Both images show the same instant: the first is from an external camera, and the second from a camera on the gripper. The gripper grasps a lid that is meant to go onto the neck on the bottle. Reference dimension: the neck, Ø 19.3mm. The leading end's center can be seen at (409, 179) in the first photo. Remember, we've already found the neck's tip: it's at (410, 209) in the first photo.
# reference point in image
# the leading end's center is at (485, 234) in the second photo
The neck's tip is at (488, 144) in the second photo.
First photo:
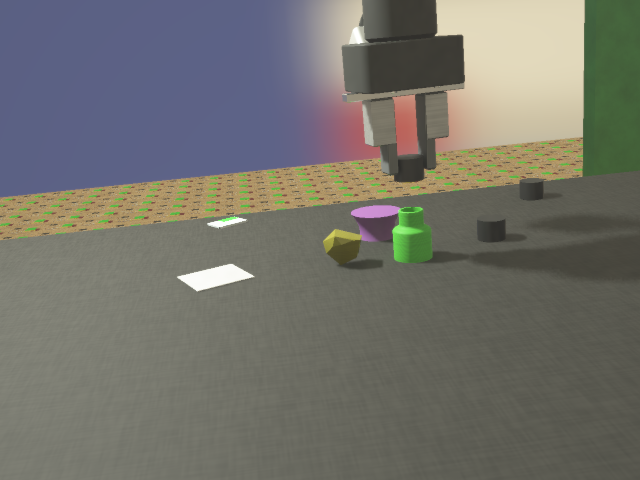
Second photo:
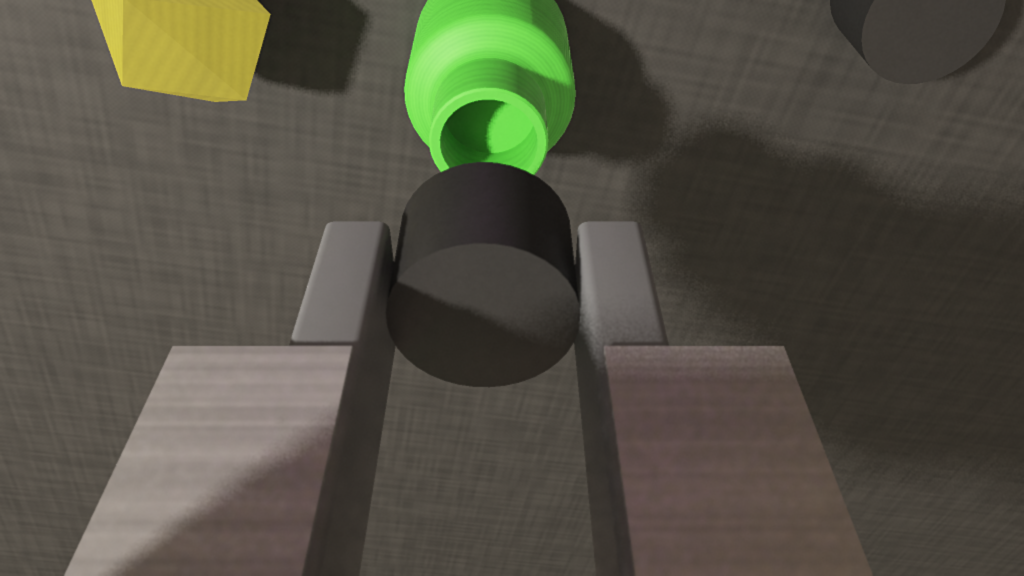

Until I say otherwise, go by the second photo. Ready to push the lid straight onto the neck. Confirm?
Yes. It's lined up and straight, so guide it straight on.
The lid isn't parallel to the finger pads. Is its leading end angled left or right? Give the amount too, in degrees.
0°
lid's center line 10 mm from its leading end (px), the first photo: (408, 166)
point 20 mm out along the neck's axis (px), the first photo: (409, 184)
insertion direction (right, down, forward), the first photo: [0.08, 0.96, 0.27]
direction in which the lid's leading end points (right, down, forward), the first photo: [0.08, 0.96, 0.27]
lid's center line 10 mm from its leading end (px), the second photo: (484, 280)
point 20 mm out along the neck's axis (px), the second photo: (486, 216)
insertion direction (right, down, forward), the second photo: [0.00, -0.66, 0.76]
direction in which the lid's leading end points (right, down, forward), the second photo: [0.00, -0.65, 0.76]
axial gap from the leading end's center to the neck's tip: 24.0 mm
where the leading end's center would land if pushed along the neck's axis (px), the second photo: (488, 145)
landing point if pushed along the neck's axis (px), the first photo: (410, 209)
